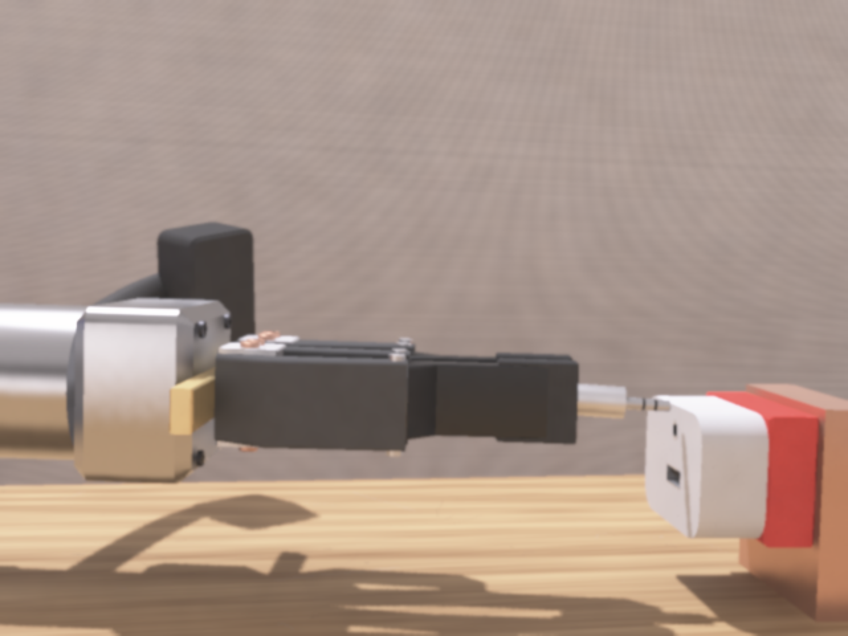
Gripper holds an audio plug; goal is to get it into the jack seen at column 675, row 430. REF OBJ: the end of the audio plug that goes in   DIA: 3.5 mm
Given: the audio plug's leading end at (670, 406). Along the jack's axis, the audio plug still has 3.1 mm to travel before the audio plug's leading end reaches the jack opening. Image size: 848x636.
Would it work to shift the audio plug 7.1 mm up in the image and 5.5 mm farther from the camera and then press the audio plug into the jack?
No. That move goes the wrong way. Swing the audio plug's back end 4° down in the image and 7° closer to the camera, pivoting on its tip. Move the audio plug 7.1 mm down in the image and 5.5 mm farther from the camera. Then slide it straight in.
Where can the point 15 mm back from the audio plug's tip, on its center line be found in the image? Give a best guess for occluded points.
(620, 402)
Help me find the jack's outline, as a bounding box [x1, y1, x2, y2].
[672, 423, 677, 436]
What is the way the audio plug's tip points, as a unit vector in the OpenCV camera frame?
[1.00, 0.07, -0.03]
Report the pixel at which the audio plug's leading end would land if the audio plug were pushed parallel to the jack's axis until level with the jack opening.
(680, 406)
